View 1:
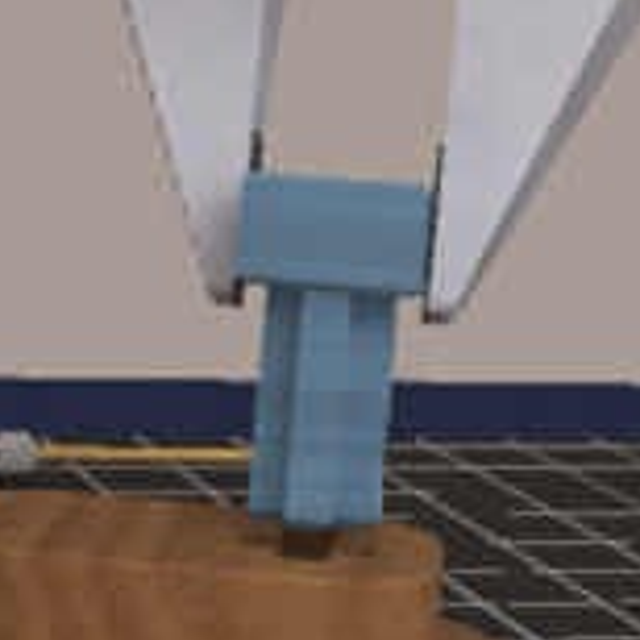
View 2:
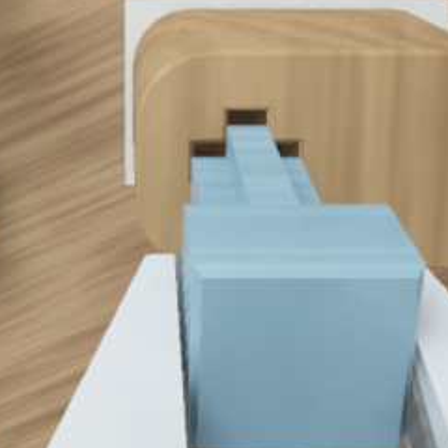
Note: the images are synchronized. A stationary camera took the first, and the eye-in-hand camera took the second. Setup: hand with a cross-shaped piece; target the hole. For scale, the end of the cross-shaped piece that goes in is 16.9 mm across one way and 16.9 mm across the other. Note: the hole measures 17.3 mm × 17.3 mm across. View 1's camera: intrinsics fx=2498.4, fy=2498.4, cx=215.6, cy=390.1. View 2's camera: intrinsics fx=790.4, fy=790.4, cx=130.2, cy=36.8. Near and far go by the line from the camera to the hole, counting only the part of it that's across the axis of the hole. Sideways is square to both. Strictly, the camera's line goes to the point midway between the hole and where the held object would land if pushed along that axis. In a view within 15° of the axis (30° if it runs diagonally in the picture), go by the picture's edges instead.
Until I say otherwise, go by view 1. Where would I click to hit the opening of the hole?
[305, 543]
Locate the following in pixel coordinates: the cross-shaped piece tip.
[312, 522]
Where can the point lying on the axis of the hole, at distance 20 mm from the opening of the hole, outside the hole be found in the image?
[315, 394]
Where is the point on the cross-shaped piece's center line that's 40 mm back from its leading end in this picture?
[339, 219]
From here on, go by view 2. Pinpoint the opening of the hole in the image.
[246, 162]
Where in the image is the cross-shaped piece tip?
[243, 172]
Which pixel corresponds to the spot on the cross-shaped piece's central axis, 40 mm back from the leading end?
[293, 335]
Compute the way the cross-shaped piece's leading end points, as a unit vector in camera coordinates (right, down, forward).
[0.00, -0.29, 0.96]
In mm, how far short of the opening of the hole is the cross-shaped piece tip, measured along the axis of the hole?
2.8 mm
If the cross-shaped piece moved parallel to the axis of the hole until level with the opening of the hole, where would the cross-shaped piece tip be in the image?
[241, 166]
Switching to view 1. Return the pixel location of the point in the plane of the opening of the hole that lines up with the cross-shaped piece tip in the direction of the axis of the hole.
[311, 542]
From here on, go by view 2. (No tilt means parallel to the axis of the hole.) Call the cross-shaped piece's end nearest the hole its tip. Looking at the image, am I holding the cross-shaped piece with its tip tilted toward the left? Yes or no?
No
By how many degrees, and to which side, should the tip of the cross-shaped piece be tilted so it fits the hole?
3° to the left
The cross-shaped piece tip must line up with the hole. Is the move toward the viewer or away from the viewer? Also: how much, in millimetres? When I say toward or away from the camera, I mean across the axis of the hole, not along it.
toward, 0.2 mm
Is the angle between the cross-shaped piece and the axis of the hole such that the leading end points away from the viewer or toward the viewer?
toward
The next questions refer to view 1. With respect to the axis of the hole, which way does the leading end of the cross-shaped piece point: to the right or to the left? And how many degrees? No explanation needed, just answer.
left, 1°
